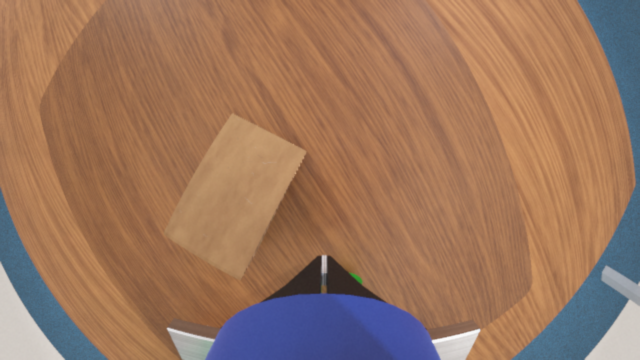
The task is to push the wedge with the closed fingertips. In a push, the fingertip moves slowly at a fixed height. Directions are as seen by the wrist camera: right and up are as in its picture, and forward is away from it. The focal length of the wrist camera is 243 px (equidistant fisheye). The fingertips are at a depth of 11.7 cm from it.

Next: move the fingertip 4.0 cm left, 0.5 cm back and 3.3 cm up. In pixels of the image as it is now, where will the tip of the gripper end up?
(240, 195)

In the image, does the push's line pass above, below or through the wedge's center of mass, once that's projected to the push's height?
Above it

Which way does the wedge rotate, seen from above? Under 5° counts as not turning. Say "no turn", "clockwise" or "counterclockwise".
counterclockwise

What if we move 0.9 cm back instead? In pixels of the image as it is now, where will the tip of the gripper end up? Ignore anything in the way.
(325, 267)

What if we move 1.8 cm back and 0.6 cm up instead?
(324, 262)

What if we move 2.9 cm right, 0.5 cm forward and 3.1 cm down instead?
(375, 307)
